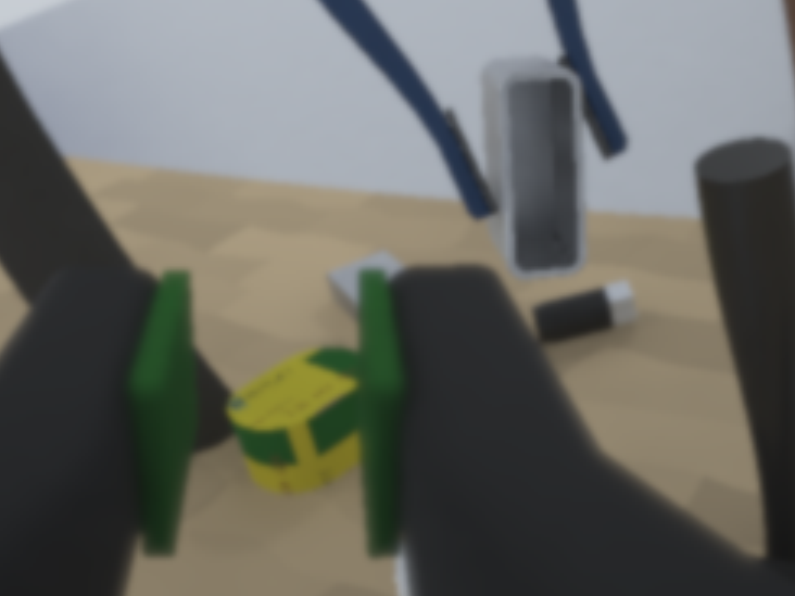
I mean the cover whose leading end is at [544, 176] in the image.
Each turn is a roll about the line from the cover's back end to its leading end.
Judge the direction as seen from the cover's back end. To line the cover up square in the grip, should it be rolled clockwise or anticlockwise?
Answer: Clockwise

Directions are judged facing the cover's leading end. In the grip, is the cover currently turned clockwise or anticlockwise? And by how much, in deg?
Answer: Clockwise, 21°
